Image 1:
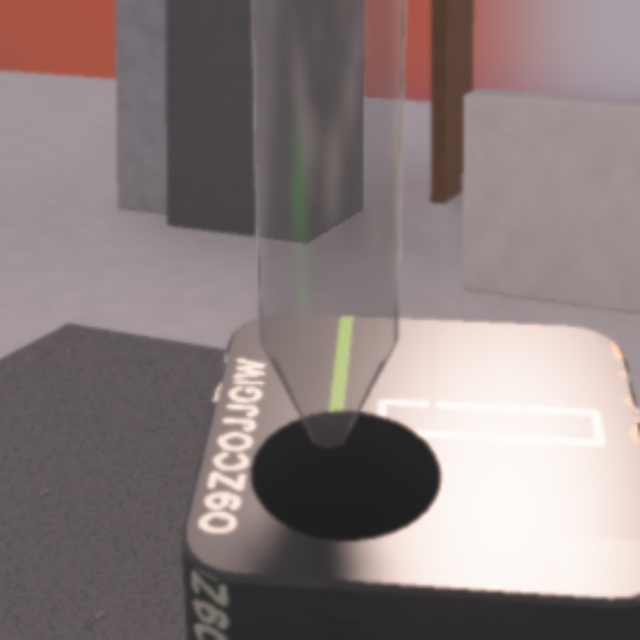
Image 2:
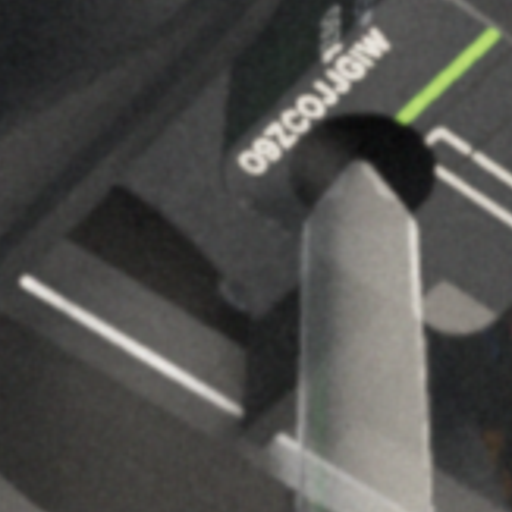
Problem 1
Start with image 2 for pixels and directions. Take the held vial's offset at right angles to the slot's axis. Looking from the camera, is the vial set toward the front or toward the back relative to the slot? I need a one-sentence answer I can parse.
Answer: It is set toward the front.
